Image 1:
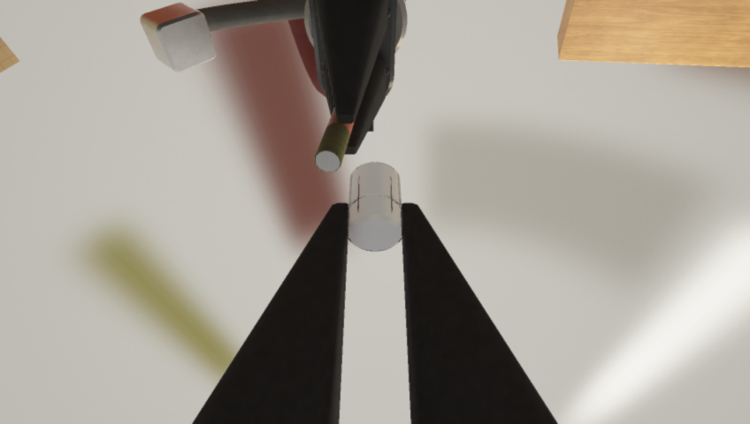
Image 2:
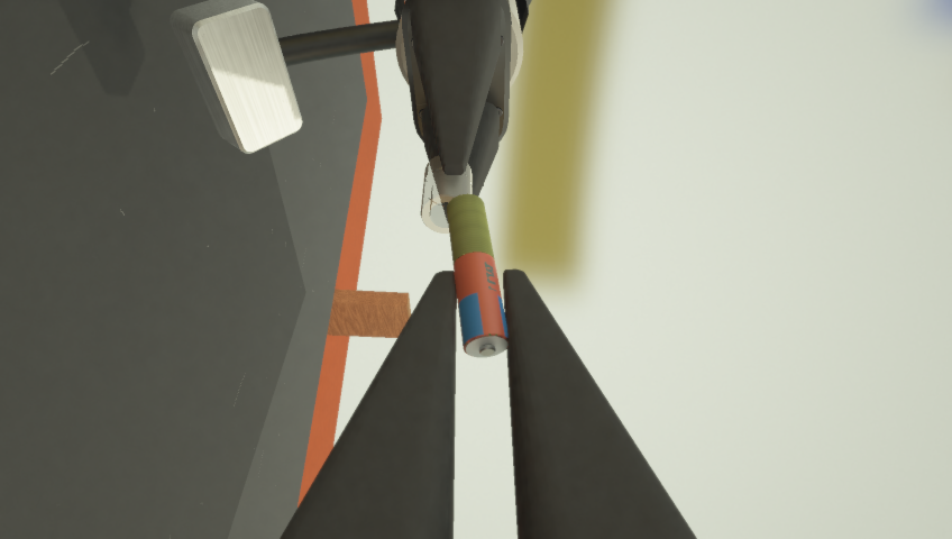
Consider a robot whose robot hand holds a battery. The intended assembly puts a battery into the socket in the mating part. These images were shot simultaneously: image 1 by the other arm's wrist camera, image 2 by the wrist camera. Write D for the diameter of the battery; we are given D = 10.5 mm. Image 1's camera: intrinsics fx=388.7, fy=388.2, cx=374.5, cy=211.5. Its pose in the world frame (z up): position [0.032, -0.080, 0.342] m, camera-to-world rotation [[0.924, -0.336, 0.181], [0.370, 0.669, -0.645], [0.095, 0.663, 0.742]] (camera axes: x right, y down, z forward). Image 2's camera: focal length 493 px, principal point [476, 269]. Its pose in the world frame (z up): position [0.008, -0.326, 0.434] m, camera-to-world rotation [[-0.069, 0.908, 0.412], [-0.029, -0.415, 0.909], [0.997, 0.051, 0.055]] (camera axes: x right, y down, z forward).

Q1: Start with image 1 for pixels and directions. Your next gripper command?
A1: Swing the battery's rear end 7° left and 6° to the near side, pivoting on its tip. Move the battery 1.7 cm right and 0.9 cm to the near side. Then guide it straight in.
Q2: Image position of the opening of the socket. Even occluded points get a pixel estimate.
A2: [374, 180]
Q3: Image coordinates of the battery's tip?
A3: [327, 161]
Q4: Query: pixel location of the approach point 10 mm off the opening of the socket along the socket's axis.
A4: [374, 161]
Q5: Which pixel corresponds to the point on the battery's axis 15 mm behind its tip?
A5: [334, 141]
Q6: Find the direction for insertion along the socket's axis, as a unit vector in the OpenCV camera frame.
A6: [0.00, 0.74, -0.67]
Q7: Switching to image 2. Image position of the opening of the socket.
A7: [446, 215]
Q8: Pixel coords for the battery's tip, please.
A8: [465, 206]
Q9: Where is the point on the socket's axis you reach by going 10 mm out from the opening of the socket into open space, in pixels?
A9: [445, 236]
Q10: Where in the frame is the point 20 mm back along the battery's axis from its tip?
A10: [474, 263]
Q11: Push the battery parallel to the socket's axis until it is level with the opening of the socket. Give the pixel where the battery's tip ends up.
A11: [465, 169]
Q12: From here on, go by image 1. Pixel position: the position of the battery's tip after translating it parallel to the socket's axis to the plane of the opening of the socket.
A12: [323, 195]
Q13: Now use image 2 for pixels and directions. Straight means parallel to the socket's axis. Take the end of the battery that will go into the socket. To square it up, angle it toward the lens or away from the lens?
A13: Away from the lens
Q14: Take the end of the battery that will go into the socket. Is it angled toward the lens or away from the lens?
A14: Toward the lens
